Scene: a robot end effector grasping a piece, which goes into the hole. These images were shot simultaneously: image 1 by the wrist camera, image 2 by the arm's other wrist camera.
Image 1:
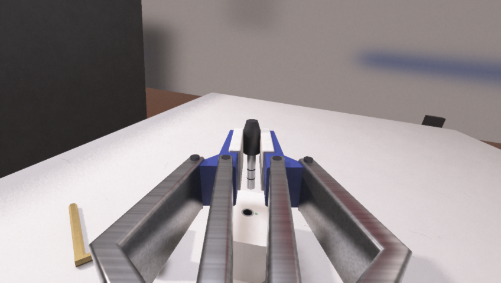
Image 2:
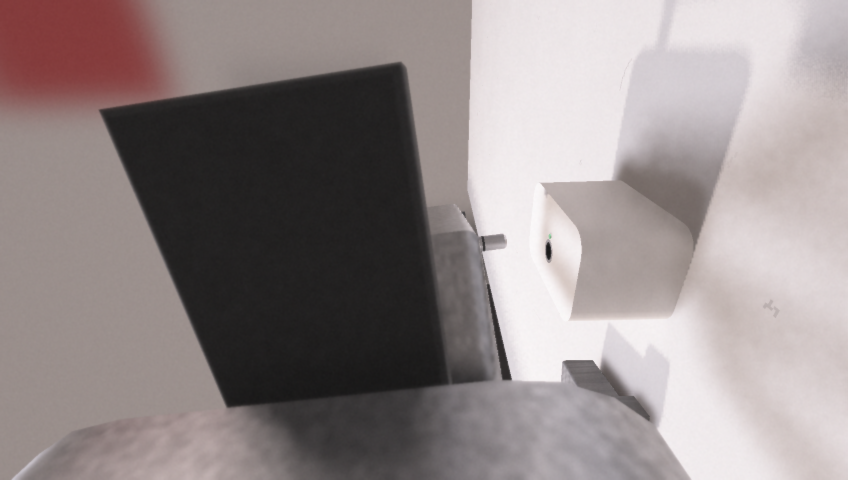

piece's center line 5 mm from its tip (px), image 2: (493, 242)
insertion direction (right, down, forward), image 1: [-0.12, 0.92, 0.36]
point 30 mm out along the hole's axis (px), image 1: (252, 177)

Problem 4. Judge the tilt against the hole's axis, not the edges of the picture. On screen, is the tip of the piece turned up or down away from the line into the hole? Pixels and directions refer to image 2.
up

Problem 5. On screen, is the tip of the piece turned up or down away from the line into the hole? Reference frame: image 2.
up
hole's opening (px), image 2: (548, 251)
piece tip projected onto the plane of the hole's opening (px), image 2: (541, 239)
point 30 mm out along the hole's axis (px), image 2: (470, 253)
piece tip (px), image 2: (506, 240)

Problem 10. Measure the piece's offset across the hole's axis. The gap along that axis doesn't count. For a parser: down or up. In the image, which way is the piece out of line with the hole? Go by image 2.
up

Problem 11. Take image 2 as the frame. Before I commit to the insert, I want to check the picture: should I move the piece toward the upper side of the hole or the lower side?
Move it toward the lower side in the picture.
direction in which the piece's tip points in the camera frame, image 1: [-0.02, 0.93, 0.36]

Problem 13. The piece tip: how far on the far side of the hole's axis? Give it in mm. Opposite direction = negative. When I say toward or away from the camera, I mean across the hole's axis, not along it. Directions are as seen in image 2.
+10

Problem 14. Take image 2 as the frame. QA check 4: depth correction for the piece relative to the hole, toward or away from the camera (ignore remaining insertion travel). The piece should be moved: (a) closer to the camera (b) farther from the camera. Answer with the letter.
a

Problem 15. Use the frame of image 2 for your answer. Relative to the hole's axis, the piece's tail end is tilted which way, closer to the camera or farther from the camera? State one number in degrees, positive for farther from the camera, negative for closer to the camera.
+2

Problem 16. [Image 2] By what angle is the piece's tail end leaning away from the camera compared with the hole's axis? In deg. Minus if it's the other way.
+2
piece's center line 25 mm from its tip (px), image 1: (251, 158)
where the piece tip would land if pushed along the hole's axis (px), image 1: (248, 203)
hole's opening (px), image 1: (247, 212)
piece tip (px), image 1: (250, 188)
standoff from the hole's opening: 14 mm
